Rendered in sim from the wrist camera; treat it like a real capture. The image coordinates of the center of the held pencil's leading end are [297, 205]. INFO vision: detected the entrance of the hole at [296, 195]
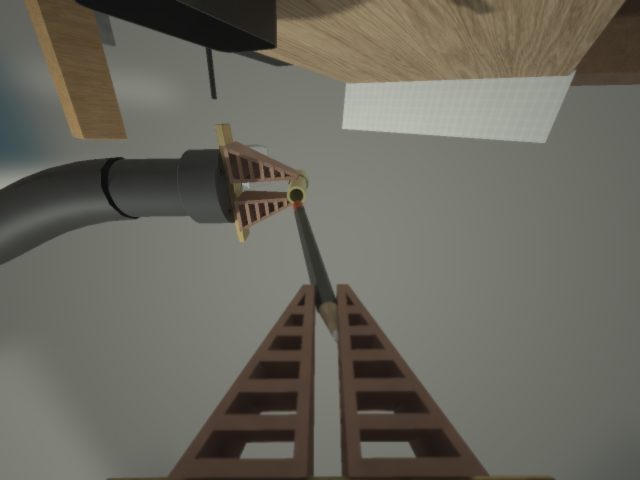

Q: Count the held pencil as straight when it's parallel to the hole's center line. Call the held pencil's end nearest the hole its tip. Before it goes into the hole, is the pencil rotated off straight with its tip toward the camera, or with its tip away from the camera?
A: It's rotated with its tip away from the camera.

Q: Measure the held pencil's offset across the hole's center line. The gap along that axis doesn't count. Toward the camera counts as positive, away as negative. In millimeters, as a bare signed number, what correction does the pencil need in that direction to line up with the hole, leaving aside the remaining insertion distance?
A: 4.1

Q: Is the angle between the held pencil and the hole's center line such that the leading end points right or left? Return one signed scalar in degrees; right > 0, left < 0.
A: -8

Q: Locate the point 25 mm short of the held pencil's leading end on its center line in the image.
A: [301, 216]

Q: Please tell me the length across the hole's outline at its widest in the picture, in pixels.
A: 14

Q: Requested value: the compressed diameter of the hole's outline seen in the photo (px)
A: 14

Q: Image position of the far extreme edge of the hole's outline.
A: [295, 202]

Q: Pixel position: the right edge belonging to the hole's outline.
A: [303, 197]

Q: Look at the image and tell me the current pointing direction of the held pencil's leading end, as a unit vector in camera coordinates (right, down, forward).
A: [-0.18, -0.49, 0.85]

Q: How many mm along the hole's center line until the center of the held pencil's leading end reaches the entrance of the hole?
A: Can't tell exactly from this far: probably 0 to 22 mm. A closer look would settle it.

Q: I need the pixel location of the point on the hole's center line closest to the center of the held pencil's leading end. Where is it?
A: [295, 200]

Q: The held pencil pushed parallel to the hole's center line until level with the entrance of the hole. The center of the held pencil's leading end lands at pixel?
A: [298, 200]
